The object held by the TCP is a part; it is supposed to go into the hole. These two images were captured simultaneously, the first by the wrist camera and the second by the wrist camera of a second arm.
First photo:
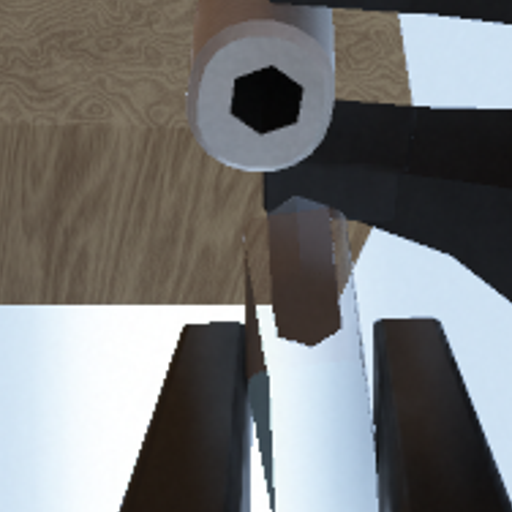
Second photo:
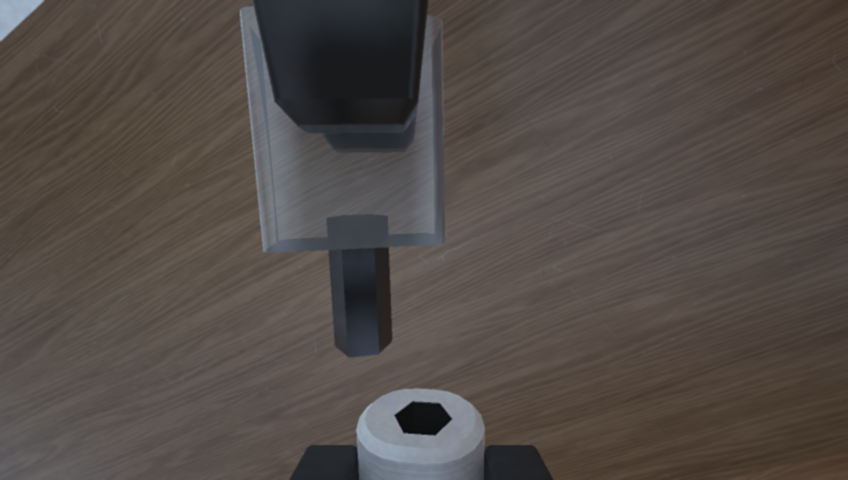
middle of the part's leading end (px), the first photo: x=299, y=223
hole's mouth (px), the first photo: x=266, y=100
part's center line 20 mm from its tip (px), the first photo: x=309, y=340
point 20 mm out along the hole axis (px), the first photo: x=264, y=201
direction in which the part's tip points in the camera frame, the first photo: [-0.04, -0.61, 0.79]
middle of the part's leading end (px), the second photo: x=364, y=345
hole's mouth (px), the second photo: x=422, y=417
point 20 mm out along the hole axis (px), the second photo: x=420, y=279
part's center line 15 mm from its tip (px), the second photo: x=357, y=227
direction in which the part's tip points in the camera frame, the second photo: [0.02, 0.99, 0.16]
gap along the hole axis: 12.5 mm
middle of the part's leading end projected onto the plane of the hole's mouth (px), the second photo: x=367, y=435
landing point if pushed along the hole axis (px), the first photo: x=299, y=161

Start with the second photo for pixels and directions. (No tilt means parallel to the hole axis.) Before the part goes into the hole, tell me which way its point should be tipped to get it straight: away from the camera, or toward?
Toward

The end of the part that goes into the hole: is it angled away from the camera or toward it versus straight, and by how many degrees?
Away from the camera, 2.0°

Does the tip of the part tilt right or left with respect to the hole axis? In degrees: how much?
0.5° right

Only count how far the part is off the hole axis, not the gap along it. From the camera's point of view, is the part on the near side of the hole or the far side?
The near side.

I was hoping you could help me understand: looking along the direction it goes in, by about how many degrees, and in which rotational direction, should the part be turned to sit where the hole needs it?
16.5° clockwise

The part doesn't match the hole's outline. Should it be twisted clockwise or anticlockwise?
clockwise

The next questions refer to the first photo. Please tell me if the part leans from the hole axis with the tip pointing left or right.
left

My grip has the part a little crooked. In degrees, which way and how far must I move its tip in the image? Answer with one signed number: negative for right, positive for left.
-2.1°
